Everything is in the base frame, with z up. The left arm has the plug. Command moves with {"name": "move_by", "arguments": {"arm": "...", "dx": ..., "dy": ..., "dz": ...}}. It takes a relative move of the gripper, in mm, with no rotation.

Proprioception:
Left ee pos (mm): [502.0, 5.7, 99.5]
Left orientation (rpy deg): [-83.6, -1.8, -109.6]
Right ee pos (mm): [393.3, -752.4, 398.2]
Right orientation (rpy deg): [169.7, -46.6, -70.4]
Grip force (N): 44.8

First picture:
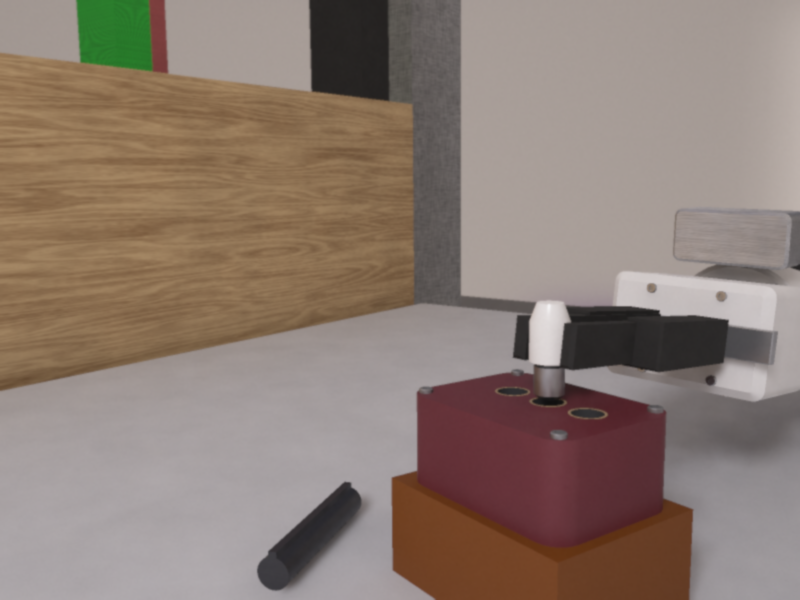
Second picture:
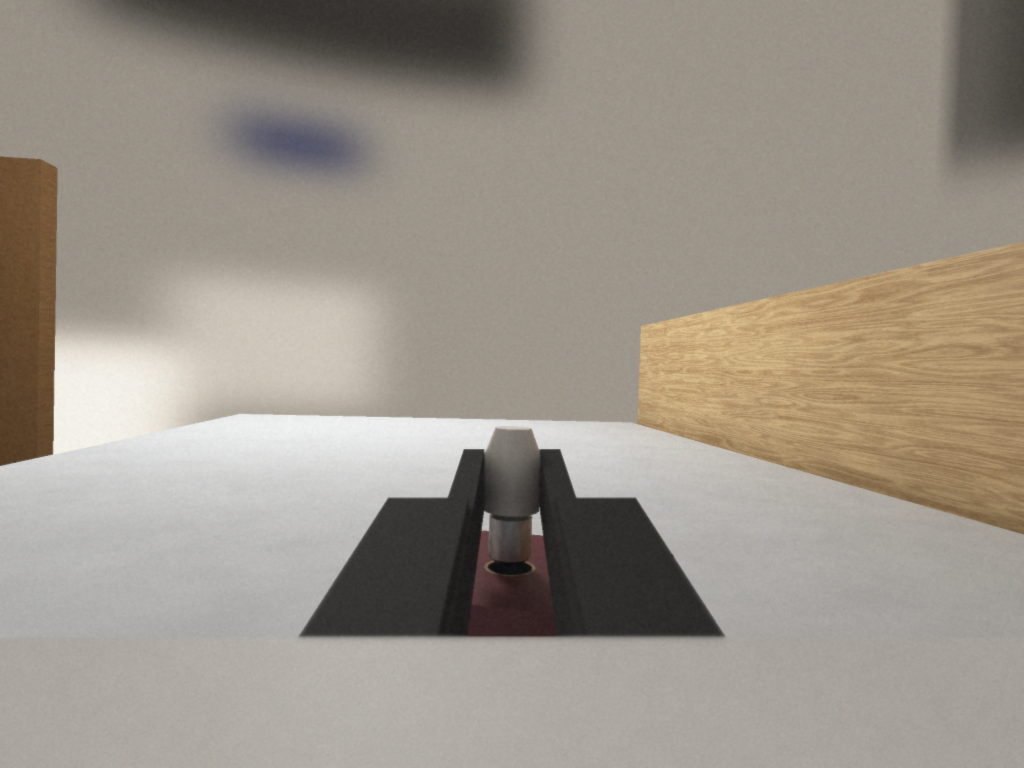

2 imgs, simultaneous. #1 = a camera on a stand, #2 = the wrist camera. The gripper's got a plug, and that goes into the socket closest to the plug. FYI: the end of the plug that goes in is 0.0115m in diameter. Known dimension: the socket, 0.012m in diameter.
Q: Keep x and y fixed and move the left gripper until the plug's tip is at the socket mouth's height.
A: {"name": "move_by", "arguments": {"arm": "left", "dx": 0.0, "dy": 0.0, "dz": -1.6}}
